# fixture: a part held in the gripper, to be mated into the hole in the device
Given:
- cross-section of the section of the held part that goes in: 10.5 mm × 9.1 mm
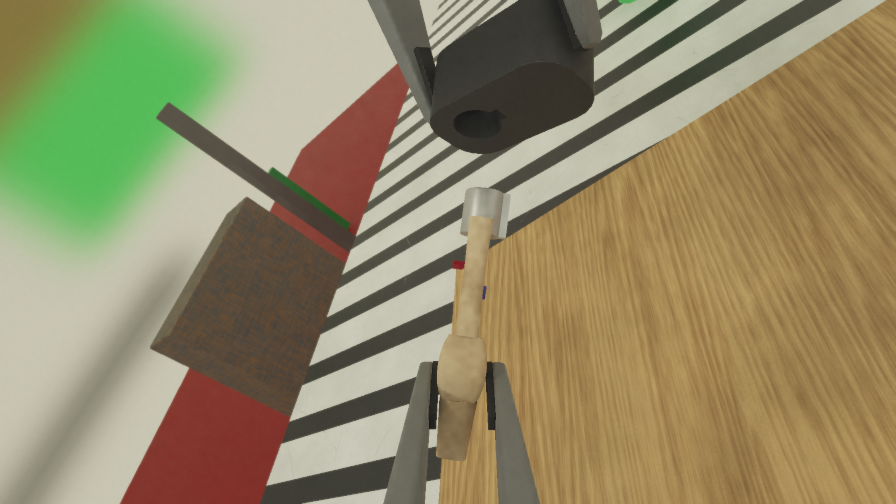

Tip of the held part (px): (484, 192)
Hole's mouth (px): (477, 124)
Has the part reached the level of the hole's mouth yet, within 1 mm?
No
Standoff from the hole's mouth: 6 mm
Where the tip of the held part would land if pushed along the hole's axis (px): (486, 168)
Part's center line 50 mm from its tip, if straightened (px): (470, 414)
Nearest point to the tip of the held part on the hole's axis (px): (475, 151)
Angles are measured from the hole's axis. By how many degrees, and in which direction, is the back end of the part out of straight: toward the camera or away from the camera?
14°, away from the camera
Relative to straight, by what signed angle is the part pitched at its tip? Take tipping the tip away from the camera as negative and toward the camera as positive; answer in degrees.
+14°
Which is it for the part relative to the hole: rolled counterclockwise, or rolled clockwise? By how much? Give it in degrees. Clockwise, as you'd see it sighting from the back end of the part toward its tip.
Clockwise, 44 degrees
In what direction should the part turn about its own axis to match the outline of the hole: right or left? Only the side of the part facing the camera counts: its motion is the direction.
Left
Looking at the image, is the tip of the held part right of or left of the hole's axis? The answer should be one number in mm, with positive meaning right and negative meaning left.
3
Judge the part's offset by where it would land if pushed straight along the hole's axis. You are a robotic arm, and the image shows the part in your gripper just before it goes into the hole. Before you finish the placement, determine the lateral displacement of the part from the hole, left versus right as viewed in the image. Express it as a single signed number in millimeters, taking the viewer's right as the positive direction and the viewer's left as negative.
+3 mm
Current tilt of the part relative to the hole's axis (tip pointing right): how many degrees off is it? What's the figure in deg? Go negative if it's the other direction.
3
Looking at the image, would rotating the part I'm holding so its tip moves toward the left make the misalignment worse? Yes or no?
No
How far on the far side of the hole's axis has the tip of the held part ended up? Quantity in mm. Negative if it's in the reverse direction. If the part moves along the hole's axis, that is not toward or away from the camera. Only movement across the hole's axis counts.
17
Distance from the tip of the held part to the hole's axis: 18 mm
